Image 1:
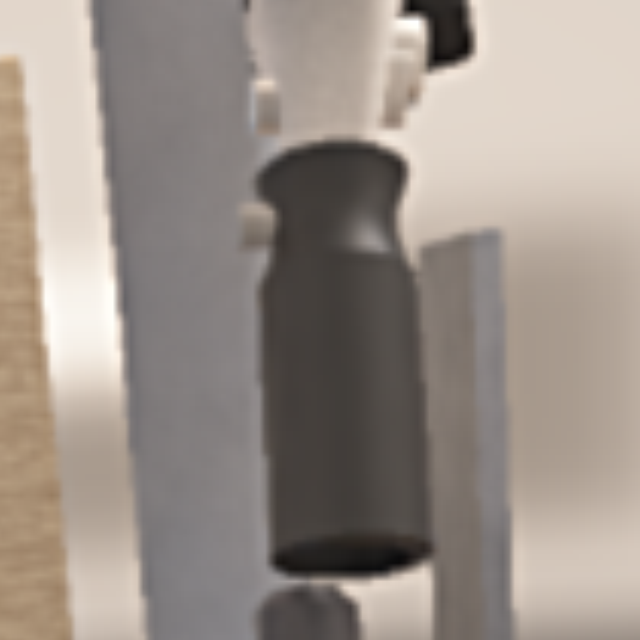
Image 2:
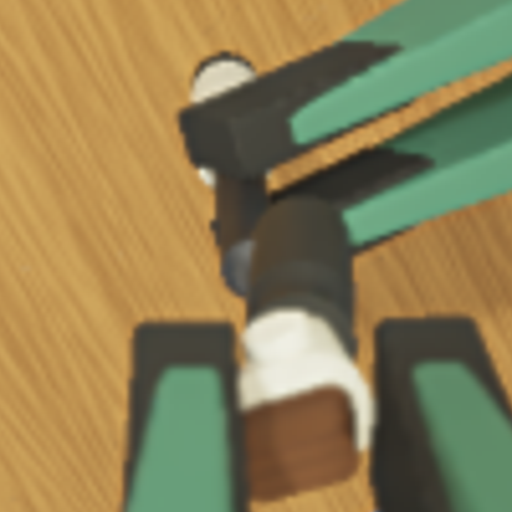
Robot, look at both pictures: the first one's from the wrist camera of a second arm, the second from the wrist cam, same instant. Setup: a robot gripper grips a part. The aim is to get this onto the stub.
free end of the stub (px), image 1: (305, 589)
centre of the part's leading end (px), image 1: (351, 561)
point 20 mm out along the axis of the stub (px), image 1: (288, 355)
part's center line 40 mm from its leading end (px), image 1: (327, 96)
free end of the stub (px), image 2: (254, 275)
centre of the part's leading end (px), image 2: (302, 241)
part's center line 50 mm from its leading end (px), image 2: (297, 425)
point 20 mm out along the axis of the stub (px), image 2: (264, 339)
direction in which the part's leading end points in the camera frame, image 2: [0.08, -0.34, 0.94]
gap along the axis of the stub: 1 mm
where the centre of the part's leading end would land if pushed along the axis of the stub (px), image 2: (301, 239)
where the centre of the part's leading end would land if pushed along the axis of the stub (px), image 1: (352, 571)
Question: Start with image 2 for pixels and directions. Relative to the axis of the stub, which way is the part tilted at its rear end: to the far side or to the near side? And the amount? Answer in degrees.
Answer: near side, 1°
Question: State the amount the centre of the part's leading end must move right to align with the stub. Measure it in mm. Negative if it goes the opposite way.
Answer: -7
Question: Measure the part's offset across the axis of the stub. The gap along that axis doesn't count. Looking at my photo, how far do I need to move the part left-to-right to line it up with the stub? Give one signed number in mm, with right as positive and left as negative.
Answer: -7 mm
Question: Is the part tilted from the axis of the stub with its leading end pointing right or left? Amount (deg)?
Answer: right, 6°
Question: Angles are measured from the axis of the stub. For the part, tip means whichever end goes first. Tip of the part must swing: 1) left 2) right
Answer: 1
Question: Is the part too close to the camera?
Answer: Yes.
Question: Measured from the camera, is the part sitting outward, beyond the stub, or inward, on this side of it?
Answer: Inward
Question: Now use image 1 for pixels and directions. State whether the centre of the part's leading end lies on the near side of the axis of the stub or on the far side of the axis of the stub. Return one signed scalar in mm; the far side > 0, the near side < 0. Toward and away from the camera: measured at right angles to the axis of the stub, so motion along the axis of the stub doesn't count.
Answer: -7
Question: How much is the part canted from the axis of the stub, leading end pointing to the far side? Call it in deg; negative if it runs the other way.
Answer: -6
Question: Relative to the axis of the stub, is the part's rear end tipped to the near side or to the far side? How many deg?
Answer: far side, 6°
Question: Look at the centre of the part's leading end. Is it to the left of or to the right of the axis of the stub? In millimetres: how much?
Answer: right, 4 mm
